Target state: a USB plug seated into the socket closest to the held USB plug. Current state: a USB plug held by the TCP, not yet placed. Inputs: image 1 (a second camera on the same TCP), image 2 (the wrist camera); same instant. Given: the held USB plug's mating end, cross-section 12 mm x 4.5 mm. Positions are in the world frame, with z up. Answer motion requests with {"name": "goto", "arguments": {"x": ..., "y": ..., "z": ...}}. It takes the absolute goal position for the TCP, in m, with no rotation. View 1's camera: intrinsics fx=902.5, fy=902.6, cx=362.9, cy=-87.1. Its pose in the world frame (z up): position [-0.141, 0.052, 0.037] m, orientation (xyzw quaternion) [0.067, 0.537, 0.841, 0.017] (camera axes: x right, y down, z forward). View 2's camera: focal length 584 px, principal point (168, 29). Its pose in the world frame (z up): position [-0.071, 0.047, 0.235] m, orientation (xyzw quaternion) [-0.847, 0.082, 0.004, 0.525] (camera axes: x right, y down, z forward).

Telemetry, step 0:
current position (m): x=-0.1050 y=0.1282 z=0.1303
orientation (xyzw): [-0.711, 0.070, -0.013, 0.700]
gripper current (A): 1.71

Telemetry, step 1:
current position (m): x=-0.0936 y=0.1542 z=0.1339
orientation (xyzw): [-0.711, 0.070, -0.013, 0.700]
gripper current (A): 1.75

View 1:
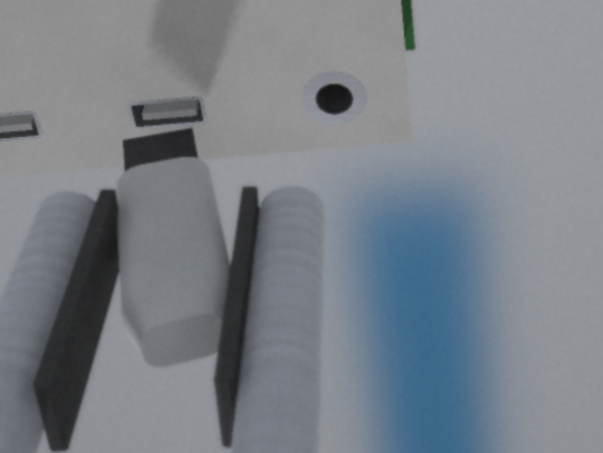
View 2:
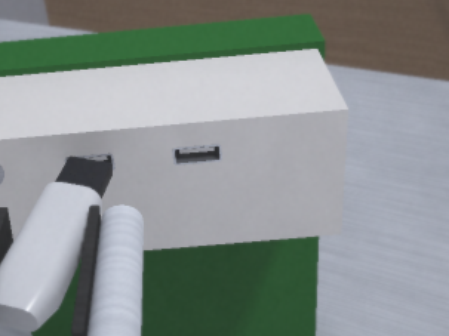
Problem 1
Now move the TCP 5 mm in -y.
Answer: {"name": "goto", "arguments": {"x": -0.0936, "y": 0.1492, "z": 0.1339}}
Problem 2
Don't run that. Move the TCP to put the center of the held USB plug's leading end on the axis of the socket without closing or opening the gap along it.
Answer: {"name": "goto", "arguments": {"x": -0.0949, "y": 0.1543, "z": 0.1308}}
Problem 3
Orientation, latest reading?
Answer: [-0.711, 0.070, -0.013, 0.700]
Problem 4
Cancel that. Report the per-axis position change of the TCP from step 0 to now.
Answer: x=0.0114 y=0.0260 z=0.0036
